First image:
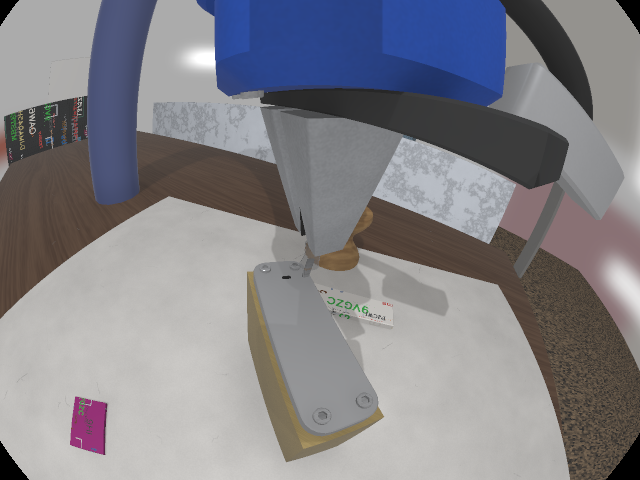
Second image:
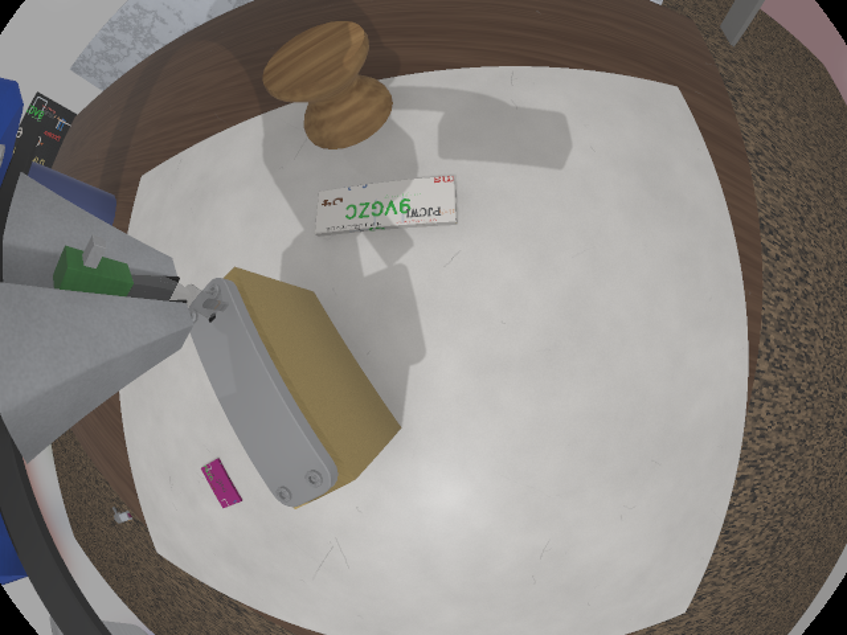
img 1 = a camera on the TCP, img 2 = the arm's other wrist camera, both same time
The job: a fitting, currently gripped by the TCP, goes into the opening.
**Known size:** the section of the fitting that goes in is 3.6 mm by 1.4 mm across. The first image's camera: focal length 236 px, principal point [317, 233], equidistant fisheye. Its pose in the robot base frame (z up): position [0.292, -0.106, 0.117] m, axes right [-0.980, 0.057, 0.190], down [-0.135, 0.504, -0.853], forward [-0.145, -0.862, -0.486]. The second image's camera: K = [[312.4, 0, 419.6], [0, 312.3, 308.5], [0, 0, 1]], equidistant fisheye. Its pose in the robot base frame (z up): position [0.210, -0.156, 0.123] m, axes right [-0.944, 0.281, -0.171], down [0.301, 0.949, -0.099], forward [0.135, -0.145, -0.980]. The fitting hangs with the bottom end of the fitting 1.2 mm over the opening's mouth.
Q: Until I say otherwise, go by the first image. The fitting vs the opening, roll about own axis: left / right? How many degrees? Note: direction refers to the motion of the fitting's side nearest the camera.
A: Unclear from this view: somewhere between 11 degrees left and 18 degrees right. A closer look or another angle would help.
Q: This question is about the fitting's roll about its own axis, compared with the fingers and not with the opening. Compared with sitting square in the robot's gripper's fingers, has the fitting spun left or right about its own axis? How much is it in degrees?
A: Hard to tell from this view: somewhere between 9 degrees left and 21 degrees right. I'd look again from closer, or from another side.
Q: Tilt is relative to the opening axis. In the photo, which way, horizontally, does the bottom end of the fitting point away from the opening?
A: Left
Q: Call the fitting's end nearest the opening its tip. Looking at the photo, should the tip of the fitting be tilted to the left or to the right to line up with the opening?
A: To the right.
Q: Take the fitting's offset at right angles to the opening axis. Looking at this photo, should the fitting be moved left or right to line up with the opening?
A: It should be moved left.
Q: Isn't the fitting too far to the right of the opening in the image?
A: Yes
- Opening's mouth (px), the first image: [286, 277]
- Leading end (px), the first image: [305, 276]
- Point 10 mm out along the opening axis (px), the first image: [289, 259]
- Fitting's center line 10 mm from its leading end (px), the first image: [311, 258]
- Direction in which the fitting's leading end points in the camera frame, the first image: [-0.27, 0.83, 0.48]
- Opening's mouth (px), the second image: [212, 317]
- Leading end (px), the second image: [225, 306]
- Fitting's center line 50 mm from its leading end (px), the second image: [87, 278]
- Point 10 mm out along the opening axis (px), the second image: [190, 315]
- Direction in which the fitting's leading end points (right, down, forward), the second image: [0.09, 0.11, 0.99]
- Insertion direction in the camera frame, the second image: [0.17, 0.10, 0.98]
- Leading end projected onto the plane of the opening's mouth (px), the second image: [227, 307]
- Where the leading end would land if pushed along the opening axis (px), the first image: [305, 278]
